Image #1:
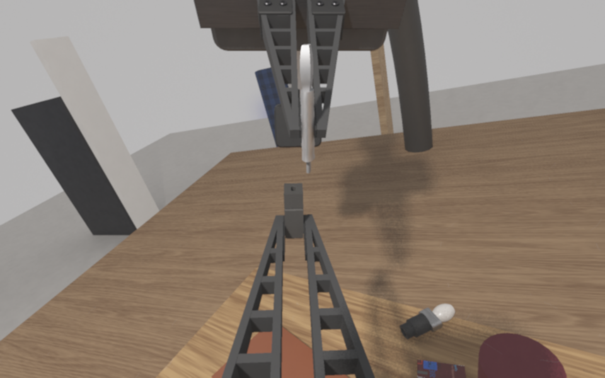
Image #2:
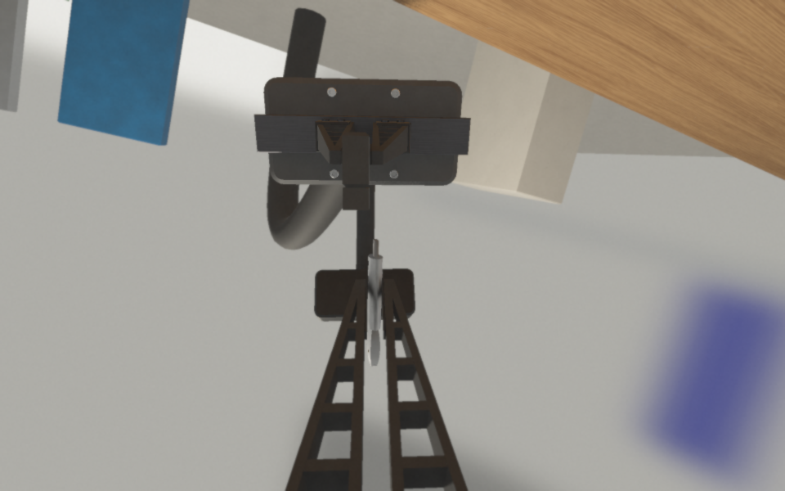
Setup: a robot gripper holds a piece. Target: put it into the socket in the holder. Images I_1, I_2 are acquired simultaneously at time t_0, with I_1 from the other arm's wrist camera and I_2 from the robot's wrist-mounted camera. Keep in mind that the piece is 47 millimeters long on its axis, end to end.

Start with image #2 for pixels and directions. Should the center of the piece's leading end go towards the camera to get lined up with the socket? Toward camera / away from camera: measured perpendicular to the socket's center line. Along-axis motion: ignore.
yes
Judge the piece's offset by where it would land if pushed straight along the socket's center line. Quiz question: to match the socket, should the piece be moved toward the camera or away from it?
Toward it
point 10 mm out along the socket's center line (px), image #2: (356, 239)
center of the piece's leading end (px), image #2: (376, 239)
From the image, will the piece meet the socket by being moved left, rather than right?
Yes
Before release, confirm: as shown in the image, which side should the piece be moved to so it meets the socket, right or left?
Left
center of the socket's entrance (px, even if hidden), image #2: (356, 209)
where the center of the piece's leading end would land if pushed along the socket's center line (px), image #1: (308, 195)
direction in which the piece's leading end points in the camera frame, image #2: [0.03, -0.98, -0.21]
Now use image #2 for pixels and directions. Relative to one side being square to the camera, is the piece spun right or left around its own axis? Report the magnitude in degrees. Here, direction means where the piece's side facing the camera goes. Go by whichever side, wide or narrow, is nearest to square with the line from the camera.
Can't tell exactly from this view: probably between 12° left and 30° right. A closer look or another angle would help.
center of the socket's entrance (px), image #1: (293, 188)
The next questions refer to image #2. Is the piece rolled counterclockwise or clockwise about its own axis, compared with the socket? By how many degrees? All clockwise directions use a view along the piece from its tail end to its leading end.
Can't tell exactly from this view: probably between 49° clockwise and 7° clockwise. I'd look again from closer, or from another side.
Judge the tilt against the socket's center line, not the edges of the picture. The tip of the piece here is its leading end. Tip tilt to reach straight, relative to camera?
3° away from the camera.
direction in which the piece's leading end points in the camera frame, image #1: [0.03, 0.87, 0.49]
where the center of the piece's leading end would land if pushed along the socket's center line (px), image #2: (376, 207)
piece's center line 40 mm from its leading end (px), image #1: (306, 67)
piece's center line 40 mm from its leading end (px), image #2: (373, 345)
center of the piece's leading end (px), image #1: (308, 171)
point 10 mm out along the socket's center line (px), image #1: (292, 167)
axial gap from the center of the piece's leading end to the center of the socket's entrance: 11 mm
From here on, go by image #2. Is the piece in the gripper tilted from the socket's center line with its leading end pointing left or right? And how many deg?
right, 1°
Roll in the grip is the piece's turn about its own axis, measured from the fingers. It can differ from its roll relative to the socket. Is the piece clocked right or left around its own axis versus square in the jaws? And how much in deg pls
Can't tell exactly from this view: probably between 17° left and 24° right. I'd look again from closer, or from another side.
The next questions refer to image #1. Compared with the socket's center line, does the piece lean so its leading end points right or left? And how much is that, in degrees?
right, 1°
